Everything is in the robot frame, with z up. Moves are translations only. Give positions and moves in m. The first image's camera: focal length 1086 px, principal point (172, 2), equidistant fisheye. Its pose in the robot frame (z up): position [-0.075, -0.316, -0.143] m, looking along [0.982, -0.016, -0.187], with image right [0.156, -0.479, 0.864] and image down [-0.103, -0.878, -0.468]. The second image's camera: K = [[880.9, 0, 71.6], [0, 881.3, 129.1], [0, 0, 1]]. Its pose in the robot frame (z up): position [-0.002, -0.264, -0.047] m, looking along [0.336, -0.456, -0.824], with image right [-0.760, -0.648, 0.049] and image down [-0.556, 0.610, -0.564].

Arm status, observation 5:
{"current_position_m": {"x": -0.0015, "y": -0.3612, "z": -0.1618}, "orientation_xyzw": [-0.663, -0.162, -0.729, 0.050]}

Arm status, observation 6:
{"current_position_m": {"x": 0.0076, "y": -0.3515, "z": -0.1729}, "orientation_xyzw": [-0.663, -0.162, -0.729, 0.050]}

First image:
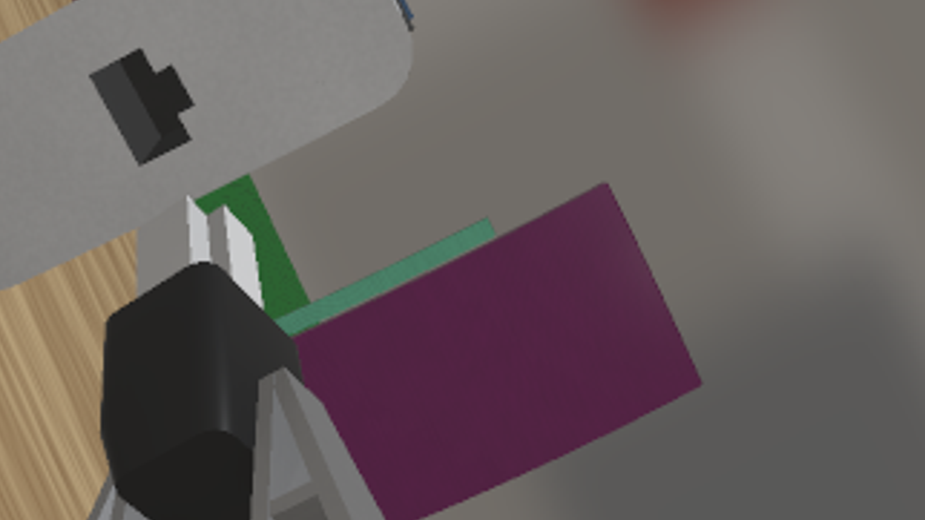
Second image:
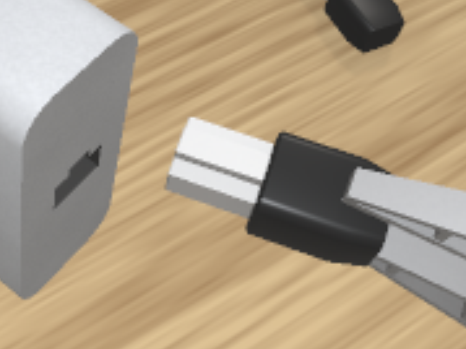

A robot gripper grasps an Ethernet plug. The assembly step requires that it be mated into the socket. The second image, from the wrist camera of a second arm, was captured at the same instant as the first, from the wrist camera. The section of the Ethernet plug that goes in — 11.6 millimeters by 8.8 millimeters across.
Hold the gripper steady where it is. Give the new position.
{"x": 0.0076, "y": -0.3515, "z": -0.1729}
